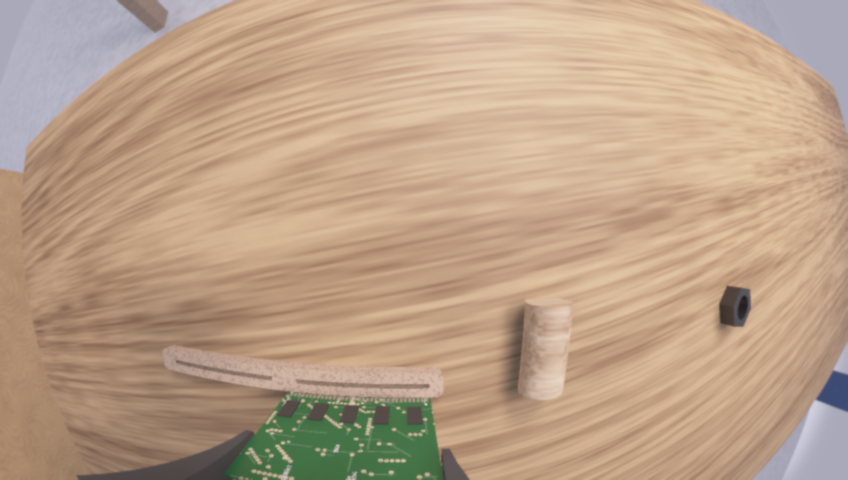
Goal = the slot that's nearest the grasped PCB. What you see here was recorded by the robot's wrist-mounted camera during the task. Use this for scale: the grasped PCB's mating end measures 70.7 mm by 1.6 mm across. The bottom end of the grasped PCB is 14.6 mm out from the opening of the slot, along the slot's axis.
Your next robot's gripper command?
It's lined up and straight, so slide it straight in.
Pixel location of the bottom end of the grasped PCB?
(357, 398)
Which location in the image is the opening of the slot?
(360, 385)
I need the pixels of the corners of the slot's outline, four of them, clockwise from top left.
(296, 378), (429, 383), (429, 388), (296, 383)
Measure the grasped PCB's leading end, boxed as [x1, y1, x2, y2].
[290, 391, 427, 400]
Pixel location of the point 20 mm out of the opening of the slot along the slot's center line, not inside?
(355, 403)
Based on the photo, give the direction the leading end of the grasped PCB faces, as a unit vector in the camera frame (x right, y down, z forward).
[-0.04, 0.00, 1.00]
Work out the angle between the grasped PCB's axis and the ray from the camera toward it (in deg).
30°
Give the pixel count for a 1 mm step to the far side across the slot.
1.6
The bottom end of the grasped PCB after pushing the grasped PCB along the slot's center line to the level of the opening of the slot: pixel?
(361, 385)
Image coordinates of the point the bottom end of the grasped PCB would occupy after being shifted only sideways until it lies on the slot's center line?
(356, 398)
